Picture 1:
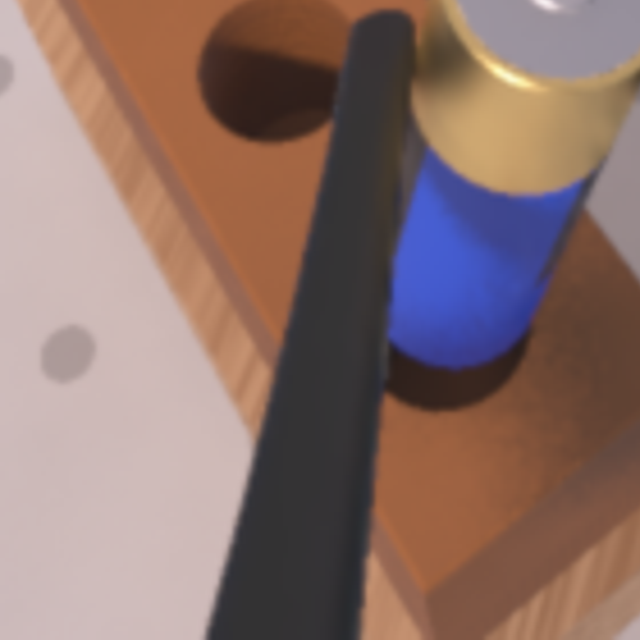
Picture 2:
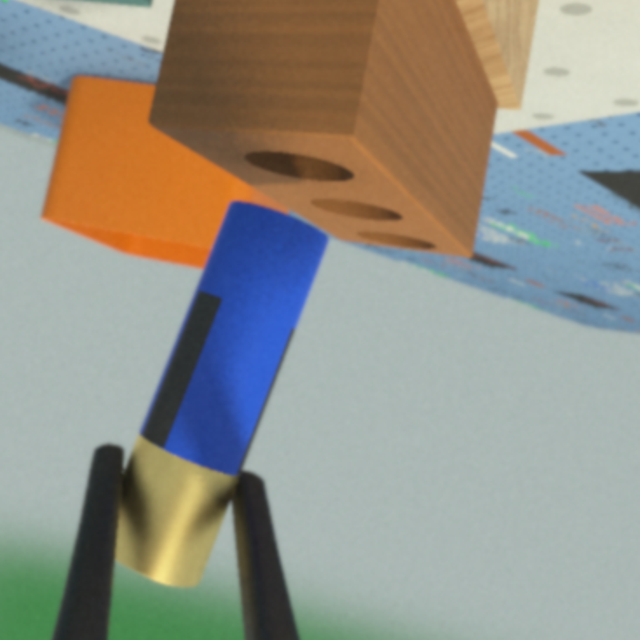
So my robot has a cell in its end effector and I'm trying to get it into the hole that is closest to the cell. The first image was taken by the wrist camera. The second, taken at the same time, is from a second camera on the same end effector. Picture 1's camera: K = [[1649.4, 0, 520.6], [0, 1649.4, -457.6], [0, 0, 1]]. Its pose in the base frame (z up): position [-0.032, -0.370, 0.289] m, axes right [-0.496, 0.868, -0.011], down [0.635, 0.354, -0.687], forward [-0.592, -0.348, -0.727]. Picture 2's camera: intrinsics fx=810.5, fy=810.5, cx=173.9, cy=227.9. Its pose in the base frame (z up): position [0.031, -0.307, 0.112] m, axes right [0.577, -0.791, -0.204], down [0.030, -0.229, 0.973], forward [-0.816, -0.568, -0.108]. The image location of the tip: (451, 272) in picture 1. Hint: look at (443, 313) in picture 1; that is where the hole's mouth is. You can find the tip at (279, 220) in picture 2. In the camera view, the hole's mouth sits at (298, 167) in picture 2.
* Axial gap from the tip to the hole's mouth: 11.2 mm
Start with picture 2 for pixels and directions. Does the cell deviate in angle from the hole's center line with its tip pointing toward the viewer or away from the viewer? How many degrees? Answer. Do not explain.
Away, 1.7 degrees
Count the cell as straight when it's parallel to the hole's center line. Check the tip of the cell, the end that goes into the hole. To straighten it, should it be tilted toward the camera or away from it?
Toward the camera
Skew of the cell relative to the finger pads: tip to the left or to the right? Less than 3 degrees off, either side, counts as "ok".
Right
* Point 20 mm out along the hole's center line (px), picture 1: (435, 252)
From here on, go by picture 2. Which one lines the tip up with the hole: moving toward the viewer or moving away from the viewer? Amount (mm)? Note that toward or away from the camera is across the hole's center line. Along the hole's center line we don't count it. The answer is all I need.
Toward, 0.5 mm
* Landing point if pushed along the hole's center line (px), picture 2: (290, 166)
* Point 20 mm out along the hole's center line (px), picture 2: (279, 265)
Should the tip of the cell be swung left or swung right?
It should be swung left.
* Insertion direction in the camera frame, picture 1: [0.01, 0.69, 0.73]
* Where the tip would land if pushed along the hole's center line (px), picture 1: (455, 306)
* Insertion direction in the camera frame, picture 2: [0.20, -0.97, 0.11]
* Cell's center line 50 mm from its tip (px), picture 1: (520, 80)
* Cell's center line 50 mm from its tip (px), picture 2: (186, 459)
